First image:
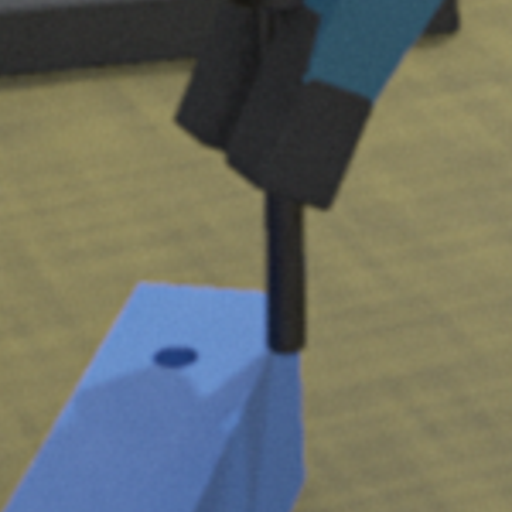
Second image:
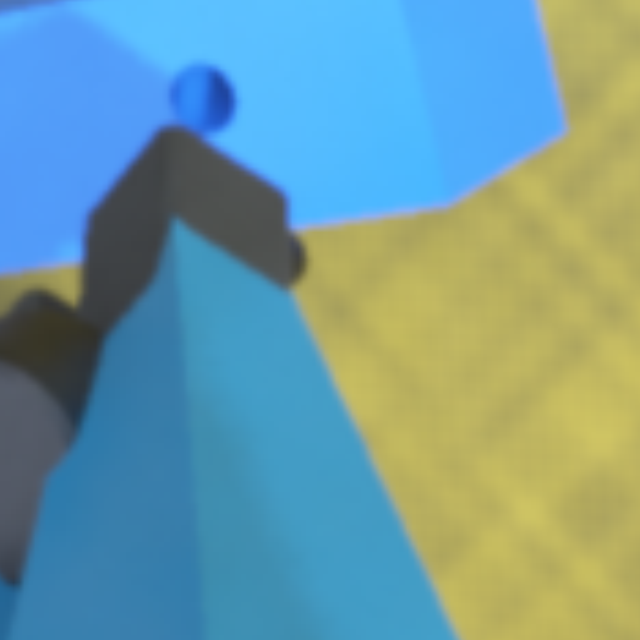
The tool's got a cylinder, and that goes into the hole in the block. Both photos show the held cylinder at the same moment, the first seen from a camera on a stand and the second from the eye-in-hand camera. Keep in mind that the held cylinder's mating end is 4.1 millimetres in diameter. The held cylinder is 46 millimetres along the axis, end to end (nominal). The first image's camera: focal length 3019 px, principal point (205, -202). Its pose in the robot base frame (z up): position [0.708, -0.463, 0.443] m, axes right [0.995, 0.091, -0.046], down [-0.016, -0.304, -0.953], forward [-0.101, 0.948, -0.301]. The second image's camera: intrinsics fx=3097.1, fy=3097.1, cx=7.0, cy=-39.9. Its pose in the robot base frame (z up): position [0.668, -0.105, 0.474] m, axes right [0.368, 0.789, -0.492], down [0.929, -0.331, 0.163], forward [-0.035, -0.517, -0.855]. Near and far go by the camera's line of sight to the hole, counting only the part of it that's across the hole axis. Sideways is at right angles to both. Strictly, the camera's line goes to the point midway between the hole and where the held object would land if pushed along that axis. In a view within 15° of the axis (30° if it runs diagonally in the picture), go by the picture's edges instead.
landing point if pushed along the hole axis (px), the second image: (280, 254)

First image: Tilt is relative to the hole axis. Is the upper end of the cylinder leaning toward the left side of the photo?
No

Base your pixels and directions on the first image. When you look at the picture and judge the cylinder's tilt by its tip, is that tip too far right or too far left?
The tip is too far left.
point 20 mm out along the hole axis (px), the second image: (50, 169)
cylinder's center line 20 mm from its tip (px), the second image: (162, 339)
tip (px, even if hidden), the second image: (278, 255)
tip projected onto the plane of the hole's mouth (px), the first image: (286, 352)
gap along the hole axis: 0.3 mm

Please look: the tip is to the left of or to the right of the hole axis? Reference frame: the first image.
right
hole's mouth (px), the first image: (175, 357)
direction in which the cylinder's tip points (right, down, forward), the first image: [0.02, 0.98, 0.22]
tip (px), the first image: (286, 349)
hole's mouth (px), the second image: (203, 99)
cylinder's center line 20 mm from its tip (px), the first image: (284, 155)

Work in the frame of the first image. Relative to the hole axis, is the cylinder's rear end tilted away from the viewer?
yes

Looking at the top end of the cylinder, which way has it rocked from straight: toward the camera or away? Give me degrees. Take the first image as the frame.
Away from the camera, 5°
